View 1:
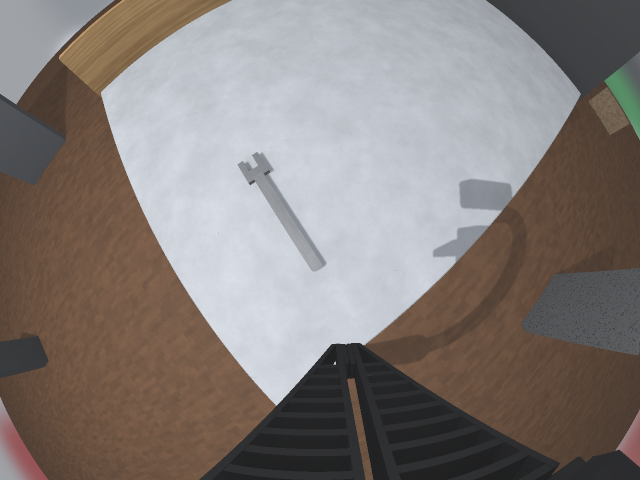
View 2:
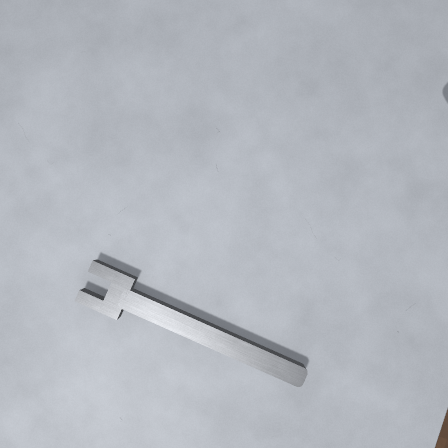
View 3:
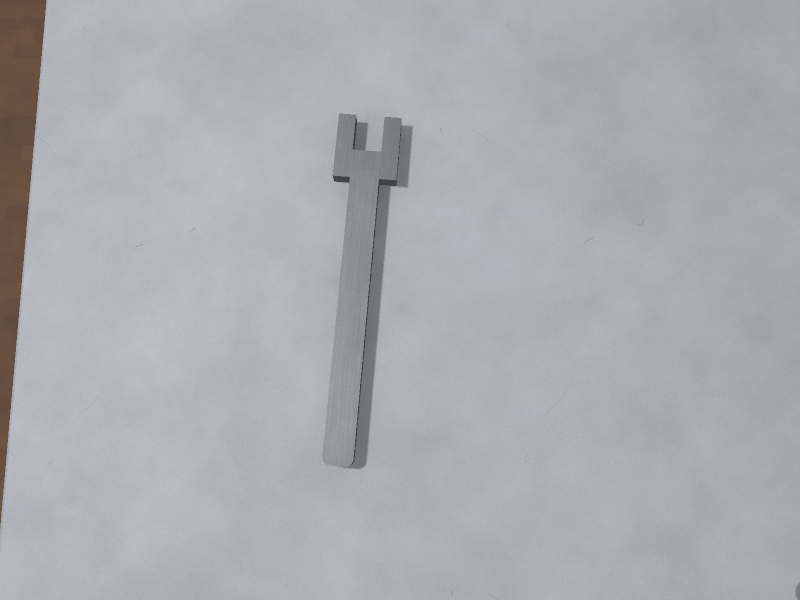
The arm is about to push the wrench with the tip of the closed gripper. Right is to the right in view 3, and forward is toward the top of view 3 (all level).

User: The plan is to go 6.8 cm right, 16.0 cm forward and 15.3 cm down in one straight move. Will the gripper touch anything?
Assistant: No.
